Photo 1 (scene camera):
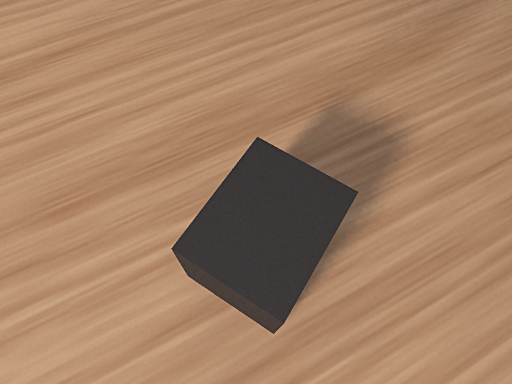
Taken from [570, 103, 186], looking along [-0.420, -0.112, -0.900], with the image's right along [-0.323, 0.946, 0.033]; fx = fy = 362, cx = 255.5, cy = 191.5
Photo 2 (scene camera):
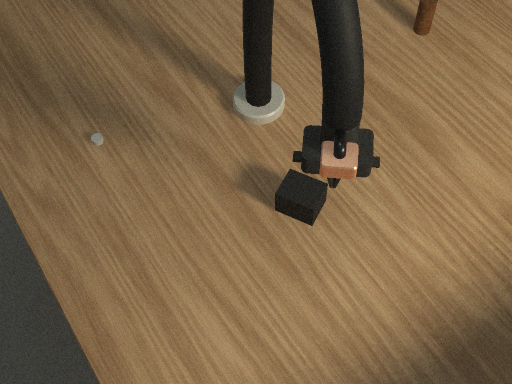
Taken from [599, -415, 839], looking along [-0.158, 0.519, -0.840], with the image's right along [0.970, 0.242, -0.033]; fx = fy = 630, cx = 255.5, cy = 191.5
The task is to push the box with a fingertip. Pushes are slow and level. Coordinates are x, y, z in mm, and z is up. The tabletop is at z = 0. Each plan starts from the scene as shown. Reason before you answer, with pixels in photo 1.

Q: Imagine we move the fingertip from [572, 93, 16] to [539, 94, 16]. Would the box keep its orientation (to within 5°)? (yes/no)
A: Center of mass: [265, 237]
Path: [219, 362] to [247, 289]
The line of the push goes through the center of mass.
That leaves almost no lever to turn it.
Answer: yes

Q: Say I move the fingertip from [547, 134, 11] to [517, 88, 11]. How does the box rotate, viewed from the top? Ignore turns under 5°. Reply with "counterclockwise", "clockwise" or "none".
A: Center of mass: [265, 237]
Path: [324, 335] to [251, 245]
Looking along the push, its line passes 5 mm left of the center of mass.
Pushing on the left turns it clockwise.
Answer: clockwise

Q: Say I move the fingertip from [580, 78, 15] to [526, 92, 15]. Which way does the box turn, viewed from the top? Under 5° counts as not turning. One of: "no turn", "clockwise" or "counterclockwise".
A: Center of mass: [265, 237]
Path: [179, 368] to [252, 261]
The line of the push goes through the center of mass.
That leaves almost no lever to turn it.
Answer: no turn
